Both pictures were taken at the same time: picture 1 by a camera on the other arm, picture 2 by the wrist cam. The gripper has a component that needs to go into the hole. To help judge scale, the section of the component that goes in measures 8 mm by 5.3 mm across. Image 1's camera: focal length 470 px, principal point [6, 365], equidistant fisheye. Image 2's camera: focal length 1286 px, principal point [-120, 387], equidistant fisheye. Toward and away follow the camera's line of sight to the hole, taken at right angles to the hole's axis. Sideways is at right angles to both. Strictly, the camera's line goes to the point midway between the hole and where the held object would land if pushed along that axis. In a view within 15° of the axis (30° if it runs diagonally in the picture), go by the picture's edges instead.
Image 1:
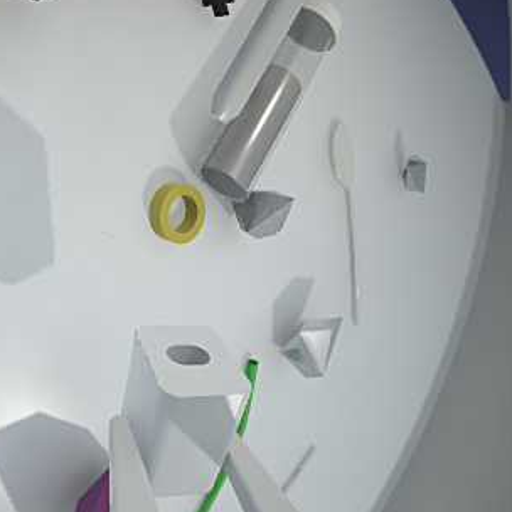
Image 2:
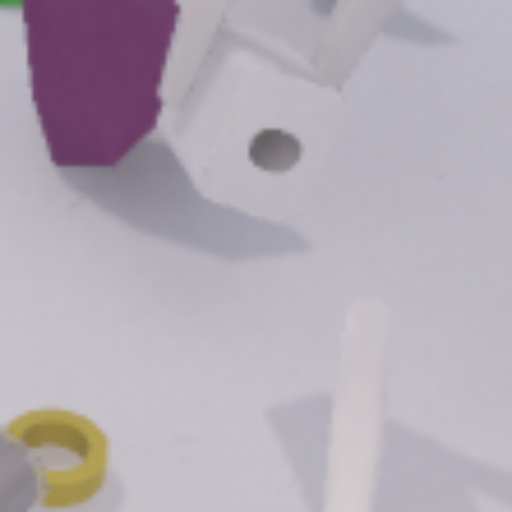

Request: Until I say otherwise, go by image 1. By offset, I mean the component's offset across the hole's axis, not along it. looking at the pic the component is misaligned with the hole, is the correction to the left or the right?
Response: to the right
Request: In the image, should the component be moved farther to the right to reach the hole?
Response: Yes
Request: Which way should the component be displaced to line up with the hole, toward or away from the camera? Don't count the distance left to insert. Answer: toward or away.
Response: toward
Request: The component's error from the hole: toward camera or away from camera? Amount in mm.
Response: Away from camera, 4.1 mm.
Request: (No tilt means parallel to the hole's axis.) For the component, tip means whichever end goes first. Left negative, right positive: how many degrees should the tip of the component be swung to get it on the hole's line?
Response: 23°
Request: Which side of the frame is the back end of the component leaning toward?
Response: Right
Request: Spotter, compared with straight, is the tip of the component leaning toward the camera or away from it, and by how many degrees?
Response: Toward the camera, 12°
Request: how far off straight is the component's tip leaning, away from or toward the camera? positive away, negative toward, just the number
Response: -12°
